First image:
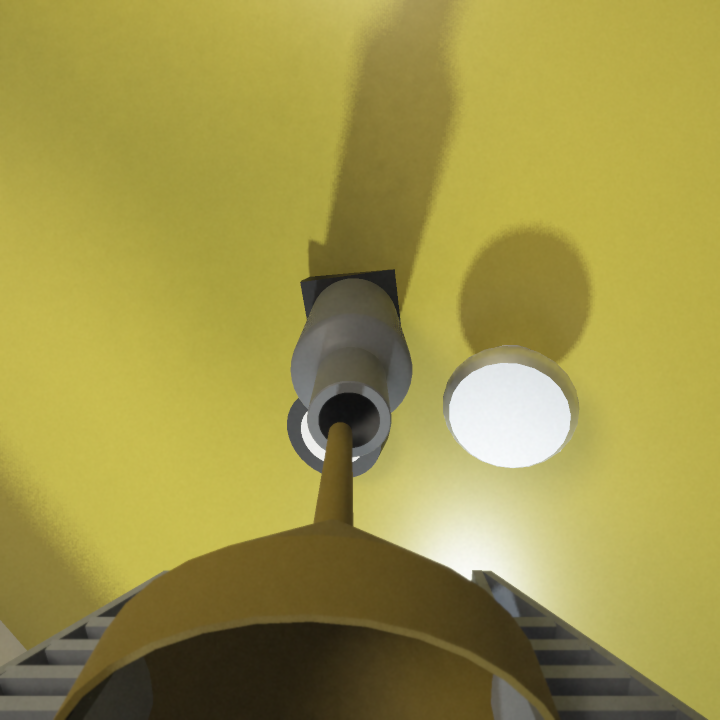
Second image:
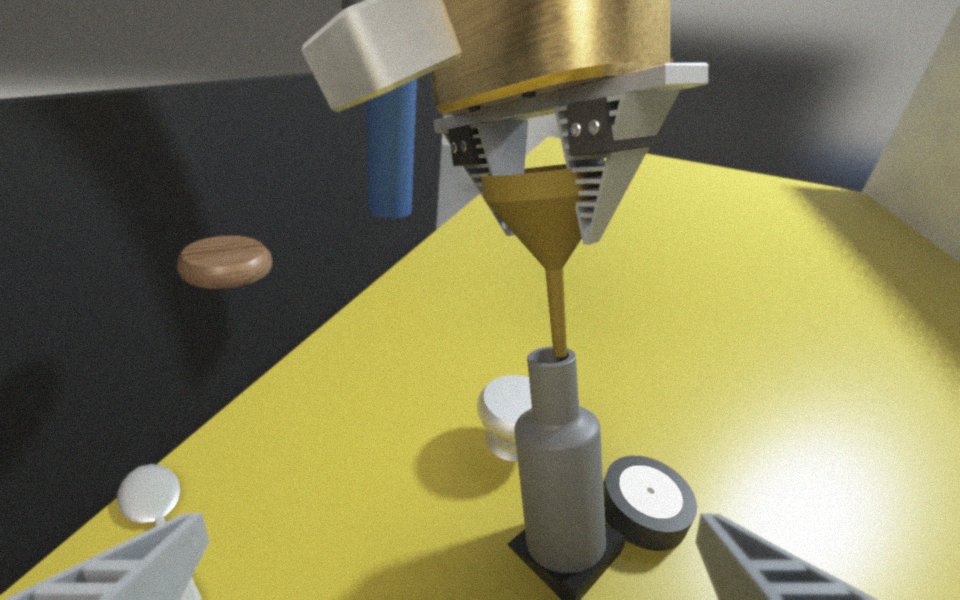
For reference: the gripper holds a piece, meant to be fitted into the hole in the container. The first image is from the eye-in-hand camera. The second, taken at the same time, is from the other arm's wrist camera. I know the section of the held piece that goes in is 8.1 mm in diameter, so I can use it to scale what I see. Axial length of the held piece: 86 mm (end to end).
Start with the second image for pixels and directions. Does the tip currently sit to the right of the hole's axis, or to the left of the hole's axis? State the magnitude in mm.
Right, 4.3 mm
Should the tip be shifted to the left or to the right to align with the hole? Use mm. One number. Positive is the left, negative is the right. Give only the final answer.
4.3
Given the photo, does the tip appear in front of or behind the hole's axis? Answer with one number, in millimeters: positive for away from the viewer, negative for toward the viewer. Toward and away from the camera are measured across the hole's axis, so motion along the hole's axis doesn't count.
0.6
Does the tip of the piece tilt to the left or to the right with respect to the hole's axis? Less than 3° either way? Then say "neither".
neither
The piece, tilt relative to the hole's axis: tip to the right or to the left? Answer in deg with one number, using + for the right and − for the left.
0.0
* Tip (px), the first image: [340, 432]
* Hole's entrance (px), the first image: [349, 420]
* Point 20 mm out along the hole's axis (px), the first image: [347, 459]
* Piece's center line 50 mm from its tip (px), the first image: [330, 567]
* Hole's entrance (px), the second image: [551, 355]
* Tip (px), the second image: [560, 354]
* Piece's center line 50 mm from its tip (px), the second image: [552, 251]
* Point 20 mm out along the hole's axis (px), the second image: [548, 316]
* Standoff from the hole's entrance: 0.2 mm
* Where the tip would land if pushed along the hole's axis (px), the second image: [560, 354]
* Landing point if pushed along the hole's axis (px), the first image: [340, 432]
